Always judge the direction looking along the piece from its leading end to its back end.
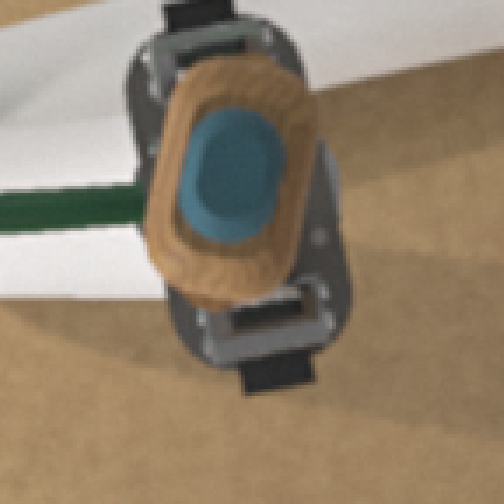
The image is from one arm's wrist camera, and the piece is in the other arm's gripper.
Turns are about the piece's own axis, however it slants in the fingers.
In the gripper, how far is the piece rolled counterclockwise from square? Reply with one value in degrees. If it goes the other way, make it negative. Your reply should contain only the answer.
-24
